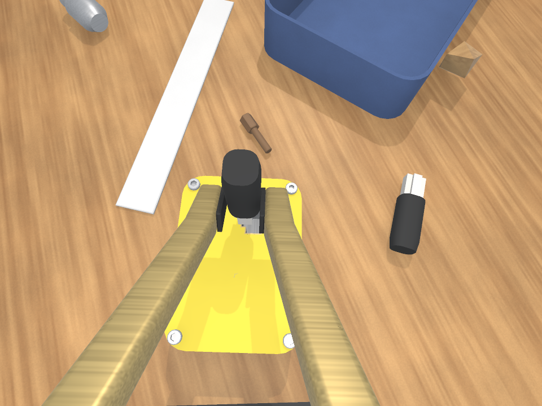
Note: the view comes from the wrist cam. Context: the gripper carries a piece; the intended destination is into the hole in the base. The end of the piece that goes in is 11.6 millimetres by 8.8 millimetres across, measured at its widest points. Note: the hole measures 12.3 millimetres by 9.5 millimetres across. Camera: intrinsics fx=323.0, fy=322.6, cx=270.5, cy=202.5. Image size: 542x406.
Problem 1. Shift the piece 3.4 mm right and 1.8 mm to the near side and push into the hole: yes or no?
Yes. It's already straight, so go ahead.
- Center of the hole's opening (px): (253, 221)
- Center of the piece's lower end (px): (246, 213)
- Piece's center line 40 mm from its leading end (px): (241, 177)
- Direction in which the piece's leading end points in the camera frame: [-0.03, 0.35, 0.94]
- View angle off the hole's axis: 17 deg
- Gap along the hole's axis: 8.6 mm
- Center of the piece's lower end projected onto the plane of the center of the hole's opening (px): (246, 218)
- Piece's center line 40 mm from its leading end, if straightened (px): (241, 177)
